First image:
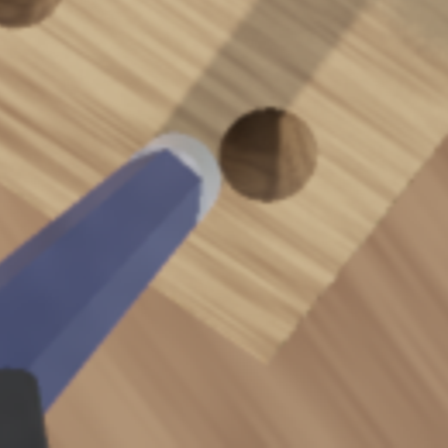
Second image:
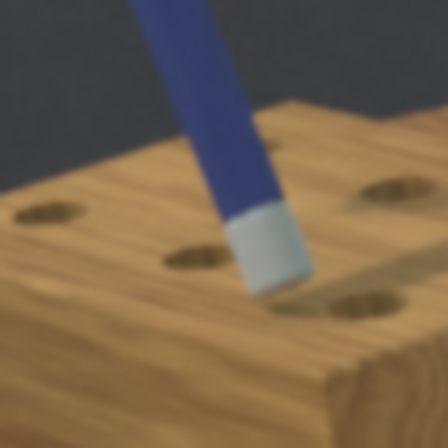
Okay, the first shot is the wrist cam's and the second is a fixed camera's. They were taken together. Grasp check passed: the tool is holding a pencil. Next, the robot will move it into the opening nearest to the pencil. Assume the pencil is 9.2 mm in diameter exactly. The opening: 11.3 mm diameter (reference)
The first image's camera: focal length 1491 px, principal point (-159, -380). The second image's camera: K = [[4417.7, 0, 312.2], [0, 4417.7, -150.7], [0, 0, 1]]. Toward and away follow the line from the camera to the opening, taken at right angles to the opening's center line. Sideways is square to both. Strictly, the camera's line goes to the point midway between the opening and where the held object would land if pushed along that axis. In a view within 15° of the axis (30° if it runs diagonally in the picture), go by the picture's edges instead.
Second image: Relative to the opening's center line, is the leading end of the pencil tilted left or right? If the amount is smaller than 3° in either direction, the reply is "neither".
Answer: Right
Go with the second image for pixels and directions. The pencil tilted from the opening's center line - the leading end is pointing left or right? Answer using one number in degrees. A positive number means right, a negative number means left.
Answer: 16
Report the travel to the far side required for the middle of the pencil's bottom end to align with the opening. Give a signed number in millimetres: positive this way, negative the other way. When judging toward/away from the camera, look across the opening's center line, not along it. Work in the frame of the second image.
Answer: -2.2
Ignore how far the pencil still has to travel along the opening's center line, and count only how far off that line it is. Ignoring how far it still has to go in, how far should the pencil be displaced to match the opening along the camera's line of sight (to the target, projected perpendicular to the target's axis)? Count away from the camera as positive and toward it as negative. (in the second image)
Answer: -2.2 mm
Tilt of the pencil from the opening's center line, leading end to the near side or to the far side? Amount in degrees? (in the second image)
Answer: Near side, 23°
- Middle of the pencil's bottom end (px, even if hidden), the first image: (179, 174)
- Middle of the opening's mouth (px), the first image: (268, 155)
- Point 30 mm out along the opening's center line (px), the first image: (359, 304)
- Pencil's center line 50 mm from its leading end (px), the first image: (75, 277)
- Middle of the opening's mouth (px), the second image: (368, 305)
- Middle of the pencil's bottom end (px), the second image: (286, 289)
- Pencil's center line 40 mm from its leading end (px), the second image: (171, 9)
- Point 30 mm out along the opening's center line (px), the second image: (345, 85)
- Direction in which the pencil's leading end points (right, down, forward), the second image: [0.38, 0.91, -0.16]
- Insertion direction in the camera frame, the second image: [0.10, 0.97, 0.22]
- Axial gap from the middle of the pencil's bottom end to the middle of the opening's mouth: 2.7 mm
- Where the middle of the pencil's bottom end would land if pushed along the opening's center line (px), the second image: (288, 309)
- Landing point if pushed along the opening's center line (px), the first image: (174, 163)
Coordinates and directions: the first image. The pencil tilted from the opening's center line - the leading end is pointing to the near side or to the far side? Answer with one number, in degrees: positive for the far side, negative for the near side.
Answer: 25
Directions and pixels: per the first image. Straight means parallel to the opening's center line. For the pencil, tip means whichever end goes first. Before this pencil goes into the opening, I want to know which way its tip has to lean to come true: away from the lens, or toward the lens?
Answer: Toward the lens
